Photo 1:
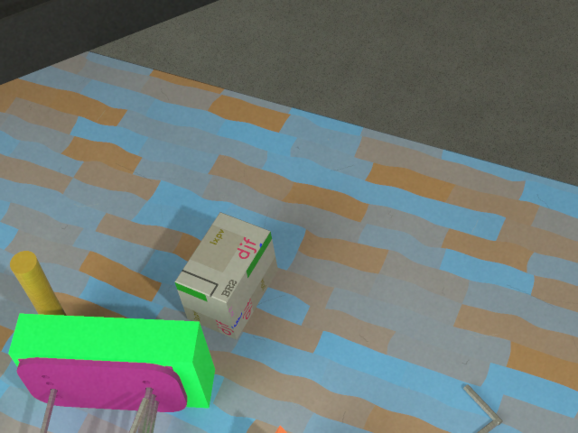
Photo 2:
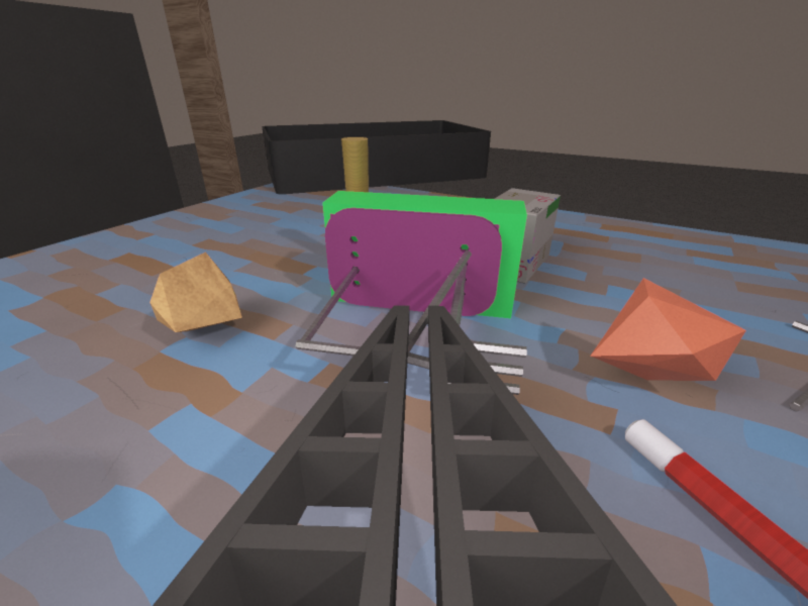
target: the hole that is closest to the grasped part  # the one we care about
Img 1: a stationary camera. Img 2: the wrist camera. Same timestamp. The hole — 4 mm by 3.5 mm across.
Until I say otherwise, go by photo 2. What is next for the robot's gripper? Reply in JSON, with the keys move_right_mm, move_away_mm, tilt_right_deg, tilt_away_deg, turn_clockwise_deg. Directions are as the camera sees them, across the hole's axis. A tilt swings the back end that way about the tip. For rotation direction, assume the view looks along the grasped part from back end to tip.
{"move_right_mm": -1.6, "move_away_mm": 1.6, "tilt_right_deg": 13, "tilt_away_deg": -8, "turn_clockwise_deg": 1}

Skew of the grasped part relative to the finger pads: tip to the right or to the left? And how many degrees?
22° right
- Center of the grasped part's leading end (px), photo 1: [146, 398]
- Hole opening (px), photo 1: [146, 382]
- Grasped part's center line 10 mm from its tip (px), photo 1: [137, 419]
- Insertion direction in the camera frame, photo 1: [0.10, -0.82, 0.56]
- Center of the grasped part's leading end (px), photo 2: [467, 253]
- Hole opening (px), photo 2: [464, 248]
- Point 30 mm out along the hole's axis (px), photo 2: [458, 279]
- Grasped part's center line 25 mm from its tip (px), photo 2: [446, 286]
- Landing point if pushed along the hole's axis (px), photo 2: [469, 245]
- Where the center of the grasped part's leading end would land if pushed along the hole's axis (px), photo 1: [149, 381]

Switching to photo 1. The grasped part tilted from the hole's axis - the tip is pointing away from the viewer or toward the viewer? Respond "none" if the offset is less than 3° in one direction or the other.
Toward

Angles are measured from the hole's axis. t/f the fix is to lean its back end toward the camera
true
